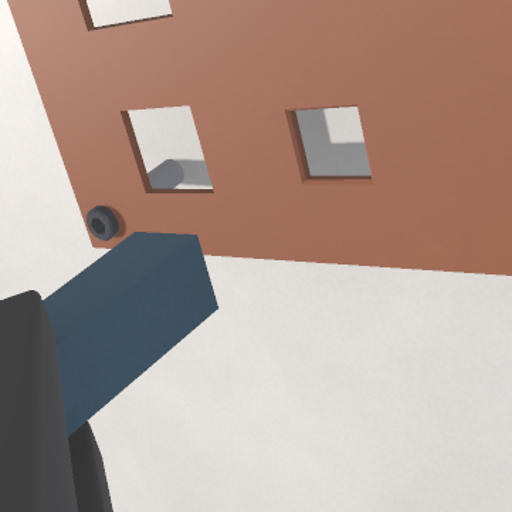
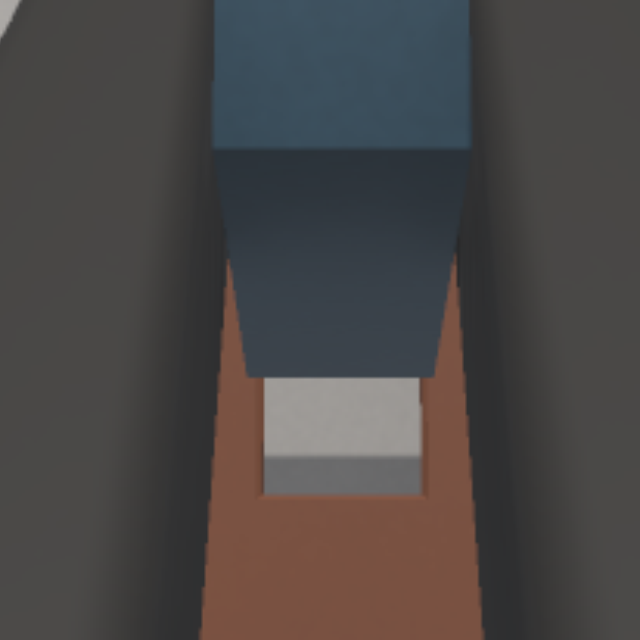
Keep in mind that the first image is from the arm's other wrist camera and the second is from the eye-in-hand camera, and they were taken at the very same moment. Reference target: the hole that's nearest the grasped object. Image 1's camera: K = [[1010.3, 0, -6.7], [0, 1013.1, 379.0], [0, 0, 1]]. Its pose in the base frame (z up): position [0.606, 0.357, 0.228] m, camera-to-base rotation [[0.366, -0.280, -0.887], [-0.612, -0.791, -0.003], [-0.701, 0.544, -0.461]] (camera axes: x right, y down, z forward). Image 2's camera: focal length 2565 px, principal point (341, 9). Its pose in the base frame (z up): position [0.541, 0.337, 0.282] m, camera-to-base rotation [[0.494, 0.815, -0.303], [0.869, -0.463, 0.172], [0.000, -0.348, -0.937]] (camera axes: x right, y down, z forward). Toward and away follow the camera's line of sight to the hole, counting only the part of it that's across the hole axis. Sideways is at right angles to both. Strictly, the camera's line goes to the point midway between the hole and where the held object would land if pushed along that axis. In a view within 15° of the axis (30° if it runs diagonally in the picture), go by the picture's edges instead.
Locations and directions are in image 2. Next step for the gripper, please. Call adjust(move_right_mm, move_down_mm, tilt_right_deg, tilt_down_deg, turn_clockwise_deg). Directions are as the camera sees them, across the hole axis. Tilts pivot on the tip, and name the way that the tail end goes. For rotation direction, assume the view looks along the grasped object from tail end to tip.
adjust(0.1, 0.0, 0, 0, 0)
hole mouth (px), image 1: (328, 146)
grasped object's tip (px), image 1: (176, 269)
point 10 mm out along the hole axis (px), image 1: (285, 180)
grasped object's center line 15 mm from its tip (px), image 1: (92, 336)
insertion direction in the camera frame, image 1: [0.70, -0.54, 0.46]
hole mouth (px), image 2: (342, 413)
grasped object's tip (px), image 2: (340, 286)
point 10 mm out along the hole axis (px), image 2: (342, 380)
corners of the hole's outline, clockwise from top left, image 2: (264, 335), (420, 335), (421, 493), (262, 493)
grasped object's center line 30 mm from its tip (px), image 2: (341, 104)
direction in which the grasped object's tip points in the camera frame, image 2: [0.00, 0.35, 0.94]
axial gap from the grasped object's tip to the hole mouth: 33 mm
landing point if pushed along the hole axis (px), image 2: (340, 414)
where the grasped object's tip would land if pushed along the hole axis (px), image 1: (329, 146)
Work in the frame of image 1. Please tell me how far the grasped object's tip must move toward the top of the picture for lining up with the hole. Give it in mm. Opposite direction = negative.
0
